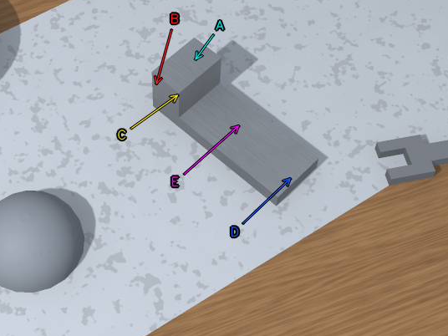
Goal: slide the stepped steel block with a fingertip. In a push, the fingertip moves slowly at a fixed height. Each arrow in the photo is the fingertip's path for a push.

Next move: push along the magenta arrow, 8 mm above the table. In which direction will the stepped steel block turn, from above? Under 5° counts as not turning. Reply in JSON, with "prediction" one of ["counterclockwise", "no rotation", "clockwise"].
{"prediction": "counterclockwise"}
